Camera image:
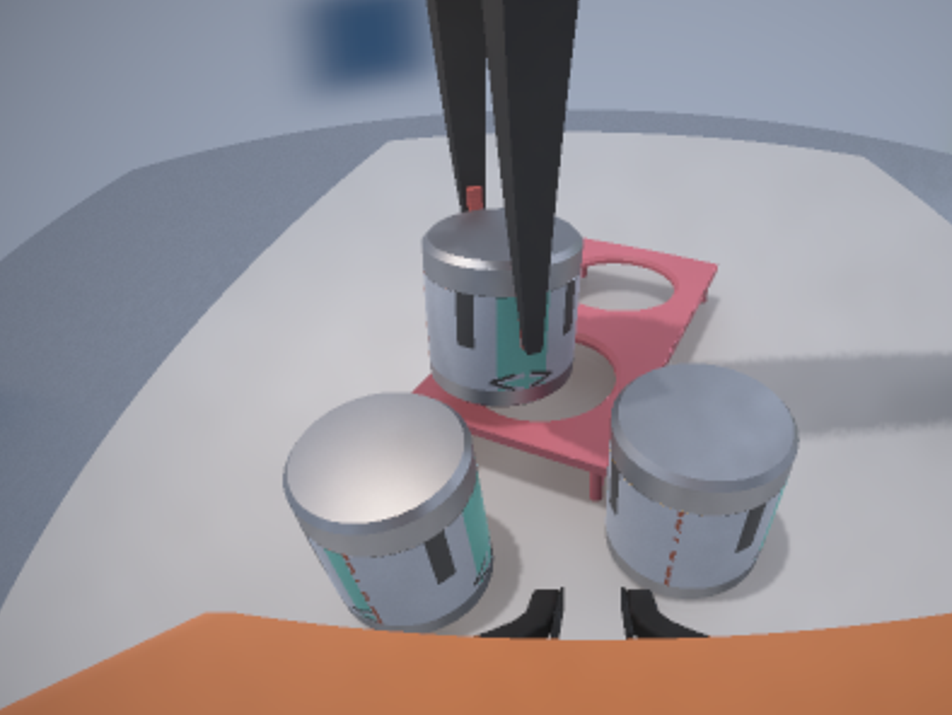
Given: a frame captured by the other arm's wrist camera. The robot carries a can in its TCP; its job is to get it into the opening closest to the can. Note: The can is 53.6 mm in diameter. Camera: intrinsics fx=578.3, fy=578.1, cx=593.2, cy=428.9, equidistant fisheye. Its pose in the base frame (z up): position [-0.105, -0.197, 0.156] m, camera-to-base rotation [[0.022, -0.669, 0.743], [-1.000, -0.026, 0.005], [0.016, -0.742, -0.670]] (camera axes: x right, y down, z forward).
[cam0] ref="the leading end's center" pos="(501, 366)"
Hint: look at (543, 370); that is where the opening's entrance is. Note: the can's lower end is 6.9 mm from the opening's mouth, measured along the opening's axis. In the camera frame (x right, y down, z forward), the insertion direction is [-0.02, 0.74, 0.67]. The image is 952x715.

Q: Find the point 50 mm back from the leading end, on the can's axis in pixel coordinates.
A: (502, 242)

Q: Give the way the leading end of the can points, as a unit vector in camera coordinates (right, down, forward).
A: [-0.09, 0.76, 0.64]

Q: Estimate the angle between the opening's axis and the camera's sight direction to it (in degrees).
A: 54°

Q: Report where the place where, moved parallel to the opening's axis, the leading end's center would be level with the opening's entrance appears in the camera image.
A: (503, 381)

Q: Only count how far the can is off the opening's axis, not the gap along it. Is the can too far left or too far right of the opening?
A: left

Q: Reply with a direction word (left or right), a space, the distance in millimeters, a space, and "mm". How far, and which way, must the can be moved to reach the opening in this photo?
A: right 16.0 mm

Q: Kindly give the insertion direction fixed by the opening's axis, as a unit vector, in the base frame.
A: [0.00, 0.00, -1.00]

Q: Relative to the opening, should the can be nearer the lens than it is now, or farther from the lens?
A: Farther

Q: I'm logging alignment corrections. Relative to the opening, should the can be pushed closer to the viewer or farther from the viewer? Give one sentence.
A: It should be pushed farther from the viewer.

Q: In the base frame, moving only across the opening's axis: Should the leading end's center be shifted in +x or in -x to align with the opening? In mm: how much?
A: +x, 7.7 mm

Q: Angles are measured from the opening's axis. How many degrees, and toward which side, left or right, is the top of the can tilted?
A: 4 degrees, right

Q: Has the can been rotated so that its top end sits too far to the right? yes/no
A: yes

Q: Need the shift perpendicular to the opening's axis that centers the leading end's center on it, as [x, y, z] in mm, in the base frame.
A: [7.7, -15.0, 0.0]
